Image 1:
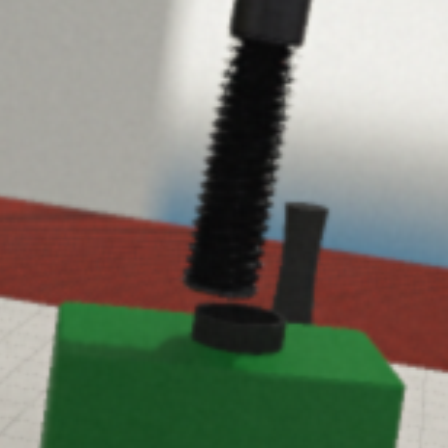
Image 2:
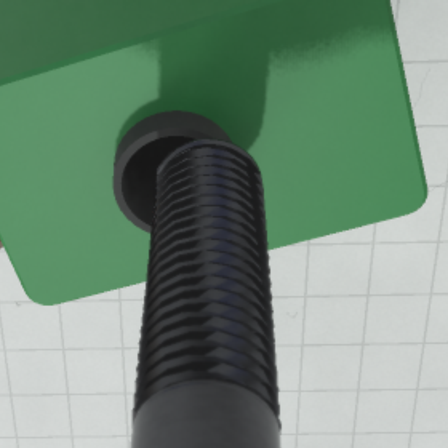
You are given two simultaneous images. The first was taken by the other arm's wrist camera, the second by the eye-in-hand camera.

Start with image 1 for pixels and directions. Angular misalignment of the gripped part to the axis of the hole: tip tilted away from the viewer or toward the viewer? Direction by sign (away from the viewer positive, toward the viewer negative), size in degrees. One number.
-1
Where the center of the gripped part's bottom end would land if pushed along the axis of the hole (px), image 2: [207, 167]
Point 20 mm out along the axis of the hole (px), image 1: [254, 218]
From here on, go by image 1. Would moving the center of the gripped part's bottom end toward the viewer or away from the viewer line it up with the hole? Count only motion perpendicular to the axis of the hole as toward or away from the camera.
Away
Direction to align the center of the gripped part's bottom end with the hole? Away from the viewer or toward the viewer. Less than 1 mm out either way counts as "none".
Away
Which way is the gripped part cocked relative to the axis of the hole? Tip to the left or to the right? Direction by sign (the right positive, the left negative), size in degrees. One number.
-3
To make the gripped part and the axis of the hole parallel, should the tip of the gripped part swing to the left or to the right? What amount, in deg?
3 degrees right
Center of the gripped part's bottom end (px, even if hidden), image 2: [209, 184]
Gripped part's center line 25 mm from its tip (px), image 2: [207, 285]
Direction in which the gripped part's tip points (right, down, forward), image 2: [0.07, -0.58, 0.81]
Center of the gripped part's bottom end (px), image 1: [218, 289]
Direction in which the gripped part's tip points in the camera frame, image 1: [-0.18, 0.98, 0.06]
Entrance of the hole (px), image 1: [240, 314]
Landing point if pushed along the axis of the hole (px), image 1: [215, 313]
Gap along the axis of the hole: 5 mm
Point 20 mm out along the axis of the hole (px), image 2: [177, 258]
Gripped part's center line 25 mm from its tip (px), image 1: [241, 169]
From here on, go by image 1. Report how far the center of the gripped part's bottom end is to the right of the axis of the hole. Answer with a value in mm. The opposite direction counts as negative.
-5
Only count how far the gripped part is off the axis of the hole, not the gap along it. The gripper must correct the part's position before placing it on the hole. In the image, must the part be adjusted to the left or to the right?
To the right
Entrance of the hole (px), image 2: [175, 184]
